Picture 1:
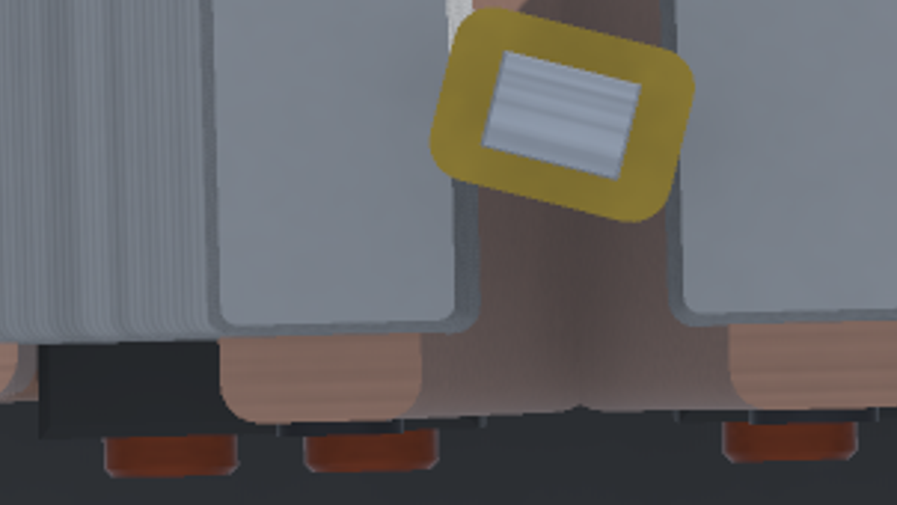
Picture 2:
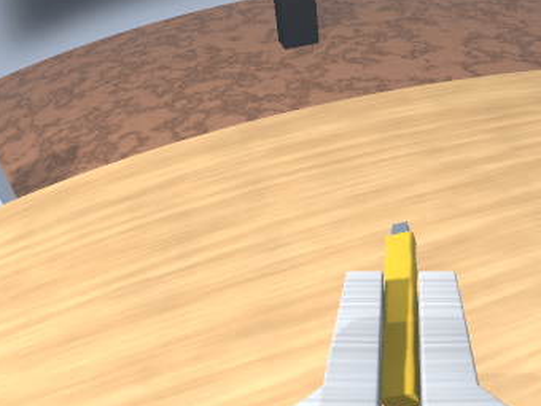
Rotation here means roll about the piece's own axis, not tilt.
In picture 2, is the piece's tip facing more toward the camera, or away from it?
away

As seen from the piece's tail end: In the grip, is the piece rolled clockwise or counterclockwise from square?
counterclockwise
